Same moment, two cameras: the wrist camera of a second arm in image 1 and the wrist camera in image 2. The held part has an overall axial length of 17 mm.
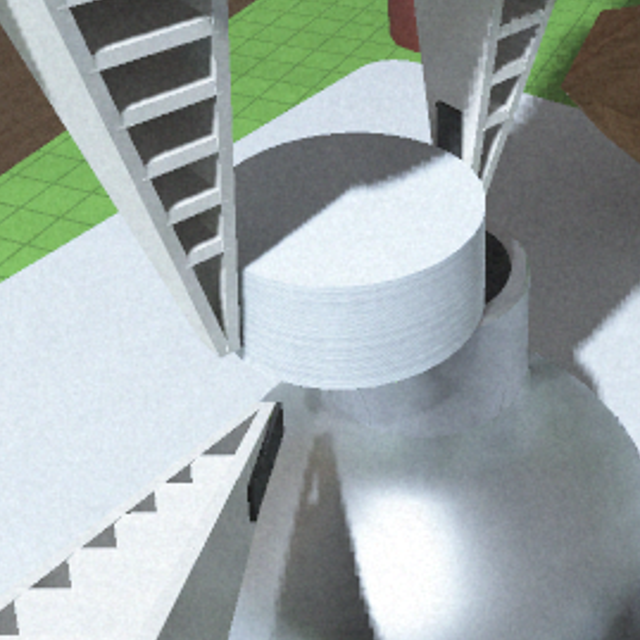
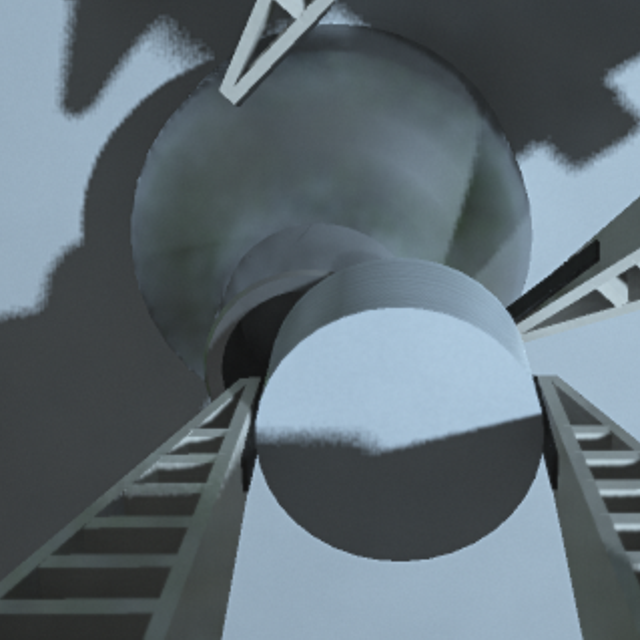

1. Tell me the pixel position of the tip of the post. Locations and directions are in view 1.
(423, 264)
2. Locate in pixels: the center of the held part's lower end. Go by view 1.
(352, 298)
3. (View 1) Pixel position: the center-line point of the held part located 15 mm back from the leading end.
(346, 212)
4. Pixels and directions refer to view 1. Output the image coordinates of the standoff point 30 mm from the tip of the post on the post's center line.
(419, 87)
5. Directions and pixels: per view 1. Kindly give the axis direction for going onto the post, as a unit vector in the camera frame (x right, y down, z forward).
[0.00, 0.86, 0.52]
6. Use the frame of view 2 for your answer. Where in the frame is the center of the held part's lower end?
(398, 376)
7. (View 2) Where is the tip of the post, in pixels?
(311, 372)
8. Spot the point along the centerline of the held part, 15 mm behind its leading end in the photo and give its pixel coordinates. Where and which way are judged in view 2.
(399, 432)
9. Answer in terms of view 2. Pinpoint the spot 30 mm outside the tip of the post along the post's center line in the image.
(291, 495)
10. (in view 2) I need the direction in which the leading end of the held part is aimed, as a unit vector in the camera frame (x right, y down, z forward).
[0.01, -0.29, 0.96]
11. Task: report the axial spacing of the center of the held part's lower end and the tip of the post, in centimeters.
0.01 cm
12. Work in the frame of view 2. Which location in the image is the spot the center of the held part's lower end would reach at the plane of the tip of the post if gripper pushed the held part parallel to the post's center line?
(398, 376)
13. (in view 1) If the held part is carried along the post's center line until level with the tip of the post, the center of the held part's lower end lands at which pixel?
(352, 299)
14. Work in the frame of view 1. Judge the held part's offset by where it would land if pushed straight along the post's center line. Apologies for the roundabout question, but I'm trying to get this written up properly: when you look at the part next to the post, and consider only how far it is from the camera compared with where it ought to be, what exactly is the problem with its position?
It's too close to the camera
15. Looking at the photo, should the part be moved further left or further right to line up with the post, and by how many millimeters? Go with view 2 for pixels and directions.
Further left, 13.1 mm
